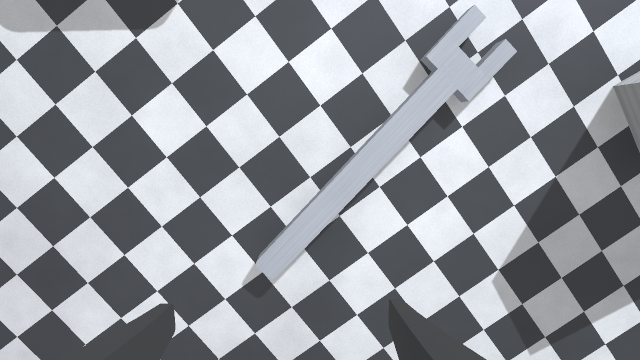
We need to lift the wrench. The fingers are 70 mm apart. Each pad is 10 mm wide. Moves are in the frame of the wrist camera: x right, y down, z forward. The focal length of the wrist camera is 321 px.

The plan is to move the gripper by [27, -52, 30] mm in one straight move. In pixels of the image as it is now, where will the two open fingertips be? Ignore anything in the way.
[271, 162] and [437, 161]

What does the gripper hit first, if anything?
Nothing
